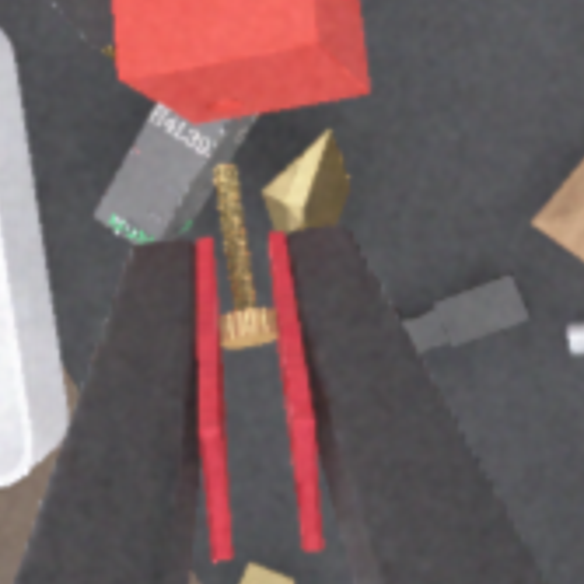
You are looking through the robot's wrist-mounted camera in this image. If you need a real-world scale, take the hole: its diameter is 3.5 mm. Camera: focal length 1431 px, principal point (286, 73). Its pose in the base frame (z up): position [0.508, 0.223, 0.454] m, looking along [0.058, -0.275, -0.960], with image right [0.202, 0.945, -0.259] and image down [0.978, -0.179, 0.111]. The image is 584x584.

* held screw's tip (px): (224, 167)
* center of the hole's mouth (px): (225, 105)
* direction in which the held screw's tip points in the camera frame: [-0.16, -0.92, 0.37]
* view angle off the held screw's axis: 72 deg
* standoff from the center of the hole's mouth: 7.0 mm
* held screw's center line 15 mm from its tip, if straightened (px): (234, 286)
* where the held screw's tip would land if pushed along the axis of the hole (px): (220, 114)
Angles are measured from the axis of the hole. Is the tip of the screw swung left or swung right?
It's swung left.
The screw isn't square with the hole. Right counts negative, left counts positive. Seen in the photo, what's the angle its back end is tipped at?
-3°
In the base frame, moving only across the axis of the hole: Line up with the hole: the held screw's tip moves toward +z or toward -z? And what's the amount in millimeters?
3.0 mm +z
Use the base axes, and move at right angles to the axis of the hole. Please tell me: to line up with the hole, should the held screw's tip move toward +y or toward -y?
+y
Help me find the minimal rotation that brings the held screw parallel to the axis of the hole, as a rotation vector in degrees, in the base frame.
[2, 3, -4]
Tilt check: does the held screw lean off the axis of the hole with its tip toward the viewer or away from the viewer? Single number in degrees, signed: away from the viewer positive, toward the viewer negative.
5
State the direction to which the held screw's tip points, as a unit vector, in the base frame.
[-0.91, -0.08, -0.41]
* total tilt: 6 deg
